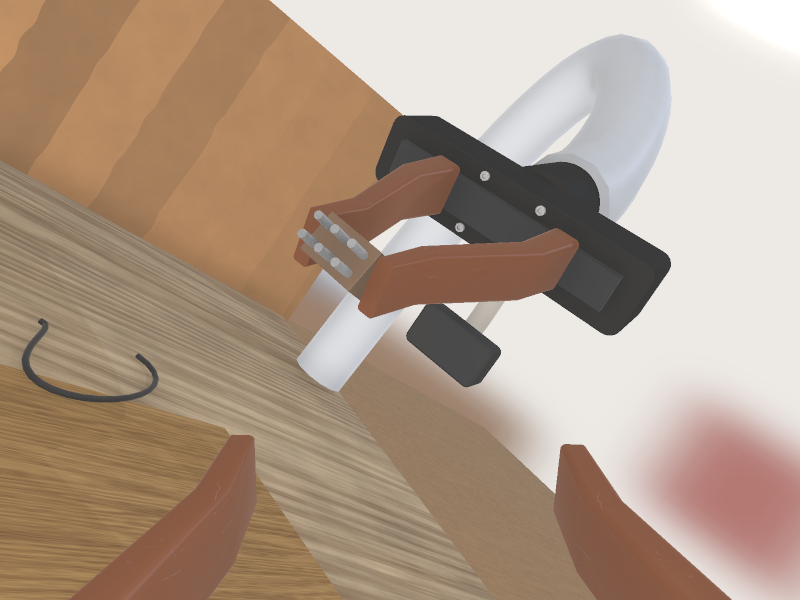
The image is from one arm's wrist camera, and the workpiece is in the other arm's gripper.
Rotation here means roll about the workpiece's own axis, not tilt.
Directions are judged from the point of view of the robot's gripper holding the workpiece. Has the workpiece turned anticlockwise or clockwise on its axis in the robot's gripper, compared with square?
anticlockwise
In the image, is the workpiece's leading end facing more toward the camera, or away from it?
toward
